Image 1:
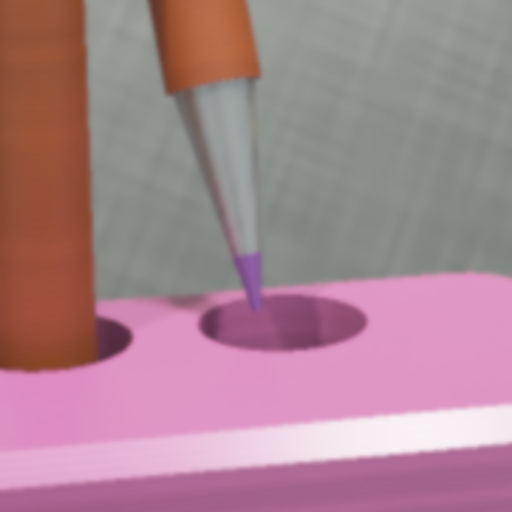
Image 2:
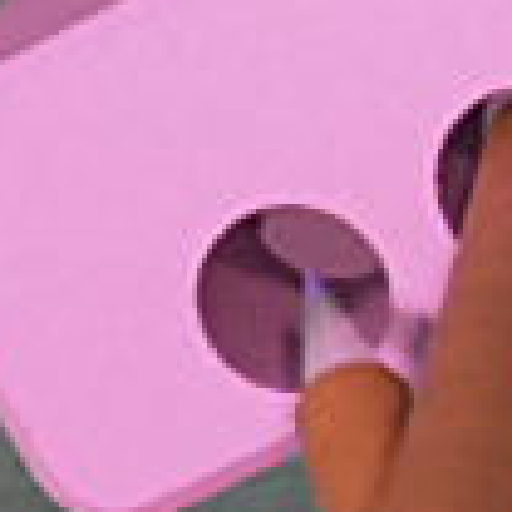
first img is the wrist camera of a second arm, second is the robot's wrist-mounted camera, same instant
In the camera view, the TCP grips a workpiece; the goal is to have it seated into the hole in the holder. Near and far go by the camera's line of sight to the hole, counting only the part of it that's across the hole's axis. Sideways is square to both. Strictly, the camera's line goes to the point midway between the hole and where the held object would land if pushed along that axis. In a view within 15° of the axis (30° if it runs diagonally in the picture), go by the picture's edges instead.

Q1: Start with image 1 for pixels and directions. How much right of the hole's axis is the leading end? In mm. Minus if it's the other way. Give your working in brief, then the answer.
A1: Leading end at [257, 311], hole at [282, 322]
Gap along the axis ≈ 1.6 mm
Pushed straight in, it lands at [258, 329]
Its miss has a component of 24.7 px left
Scale that way ≈ 11.88 px/mm
Offset = 24.7 / 11.88 = 2.1 mm
Answer: -2.1
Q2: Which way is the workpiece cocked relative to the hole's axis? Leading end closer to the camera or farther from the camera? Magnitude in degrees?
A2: 18° closer
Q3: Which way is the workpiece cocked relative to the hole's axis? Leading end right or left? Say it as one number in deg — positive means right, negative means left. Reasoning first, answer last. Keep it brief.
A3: Leading end at [257, 311]
20 mm back along its center line: [212, 77]
If it were straight, that would be at [252, 77]
The difference has a component of 41.3 px left
At about 11.95 px/mm, that's 41.3 / 11.95 = 3.5 mm
Its tail end leans asin(3.5 / 20) = 10° that way, so its leading end points right
Answer: 10
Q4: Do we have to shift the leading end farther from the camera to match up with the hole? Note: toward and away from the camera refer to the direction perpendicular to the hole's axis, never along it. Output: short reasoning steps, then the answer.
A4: Image 1: leading end at [257, 311], hole at [282, 322]
Image 2: leading end at [310, 276], hole at [293, 299]
Let g be the gap along the axis, d the offset away from image 1's camera, and s the offset to the right in image 1
s ≈ -2.1 mm
In image 1 it looks 0.9 mm out along the axis: 0.94 g + 0.33 d = 0.9
In image 2 it looks 0.5 mm across the axis (right is positive): 0.64 d - 0.77 s = 0.5
Solving: g = 1.6 mm, d = -1.7 mm
Answer: yes
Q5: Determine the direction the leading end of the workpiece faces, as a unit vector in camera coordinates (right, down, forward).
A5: [0.20, 0.97, -0.15]
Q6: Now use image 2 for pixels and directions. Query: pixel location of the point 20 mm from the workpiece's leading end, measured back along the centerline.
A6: [356, 419]
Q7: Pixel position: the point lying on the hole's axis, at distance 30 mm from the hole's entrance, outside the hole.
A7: [241, 429]
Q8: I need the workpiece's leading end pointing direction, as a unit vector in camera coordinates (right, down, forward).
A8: [-0.29, -0.50, 0.81]
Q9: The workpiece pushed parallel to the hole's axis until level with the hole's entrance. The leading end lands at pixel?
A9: [312, 270]
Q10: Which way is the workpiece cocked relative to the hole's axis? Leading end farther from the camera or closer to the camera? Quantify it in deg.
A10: 7° closer
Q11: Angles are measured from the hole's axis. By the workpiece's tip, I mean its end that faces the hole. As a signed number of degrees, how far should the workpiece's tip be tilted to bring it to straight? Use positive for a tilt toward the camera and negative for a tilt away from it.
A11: -7°
